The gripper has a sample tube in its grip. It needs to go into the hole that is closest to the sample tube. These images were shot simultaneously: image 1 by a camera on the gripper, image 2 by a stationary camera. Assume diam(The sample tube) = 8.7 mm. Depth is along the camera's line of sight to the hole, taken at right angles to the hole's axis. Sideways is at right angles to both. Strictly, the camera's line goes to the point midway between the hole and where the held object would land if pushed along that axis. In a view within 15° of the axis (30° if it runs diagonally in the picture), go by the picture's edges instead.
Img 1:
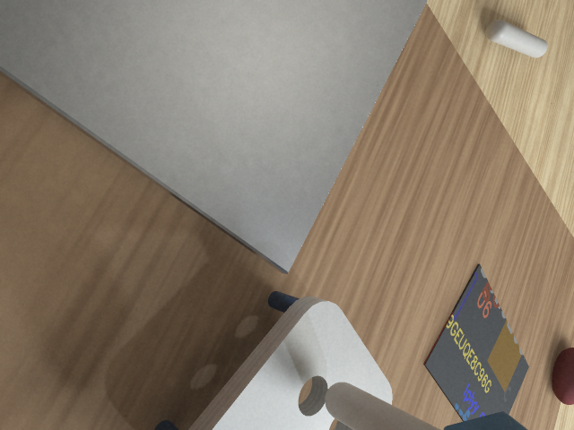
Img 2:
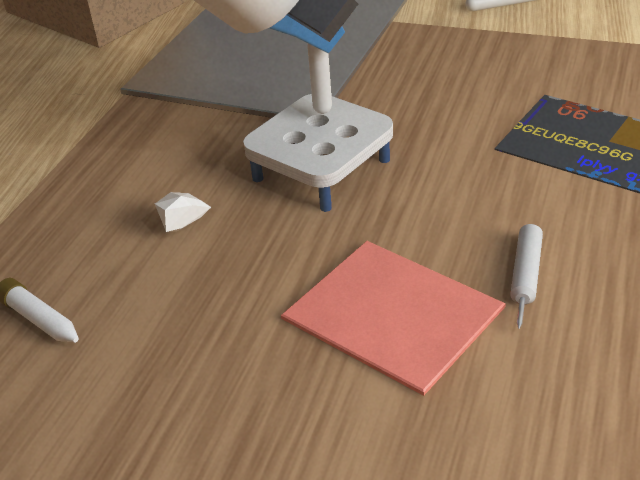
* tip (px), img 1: (330, 394)
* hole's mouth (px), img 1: (313, 395)
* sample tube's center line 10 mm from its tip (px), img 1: (360, 411)
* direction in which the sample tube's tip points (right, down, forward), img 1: [-0.62, -0.06, 0.78]
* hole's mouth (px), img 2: (317, 120)
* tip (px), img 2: (322, 112)
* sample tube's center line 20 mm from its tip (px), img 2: (319, 72)
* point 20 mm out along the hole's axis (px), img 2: (314, 81)
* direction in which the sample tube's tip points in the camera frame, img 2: [0.07, 0.77, 0.63]
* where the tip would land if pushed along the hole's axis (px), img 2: (323, 118)
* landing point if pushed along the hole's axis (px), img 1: (321, 389)
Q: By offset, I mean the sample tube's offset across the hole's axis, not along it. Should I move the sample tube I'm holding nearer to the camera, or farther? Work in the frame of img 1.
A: I should move it nearer.
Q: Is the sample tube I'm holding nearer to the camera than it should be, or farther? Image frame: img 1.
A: It's farther than it should be.
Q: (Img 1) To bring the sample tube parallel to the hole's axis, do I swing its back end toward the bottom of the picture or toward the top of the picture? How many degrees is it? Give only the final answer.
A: 0 deg
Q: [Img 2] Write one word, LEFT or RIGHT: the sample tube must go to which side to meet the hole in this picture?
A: LEFT
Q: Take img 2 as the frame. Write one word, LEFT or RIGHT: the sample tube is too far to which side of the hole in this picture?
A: RIGHT
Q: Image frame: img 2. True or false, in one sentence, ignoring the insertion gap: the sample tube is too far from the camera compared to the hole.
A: True, it is too far from the camera.
